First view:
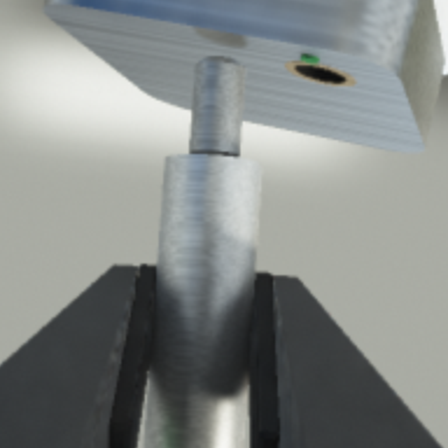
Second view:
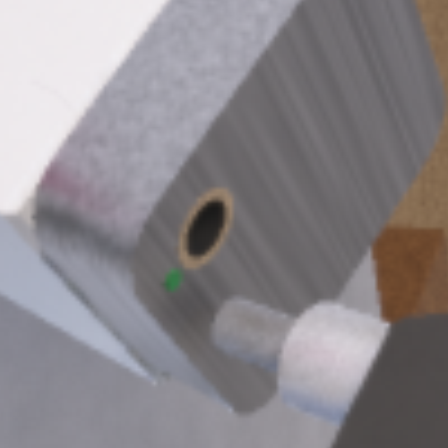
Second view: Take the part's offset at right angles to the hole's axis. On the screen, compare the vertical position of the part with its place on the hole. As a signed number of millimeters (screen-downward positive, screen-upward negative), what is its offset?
+7.1 mm
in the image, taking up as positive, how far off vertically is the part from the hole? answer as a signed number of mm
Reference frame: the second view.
-7.1 mm
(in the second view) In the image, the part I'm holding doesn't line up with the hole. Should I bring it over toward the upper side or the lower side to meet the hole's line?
upper
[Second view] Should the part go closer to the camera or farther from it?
Closer
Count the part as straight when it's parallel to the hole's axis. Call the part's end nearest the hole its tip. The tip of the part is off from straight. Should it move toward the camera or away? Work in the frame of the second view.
toward
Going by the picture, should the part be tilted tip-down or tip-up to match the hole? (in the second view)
tip-up
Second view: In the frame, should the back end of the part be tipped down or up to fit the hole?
down
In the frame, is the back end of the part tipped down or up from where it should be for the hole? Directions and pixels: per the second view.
up
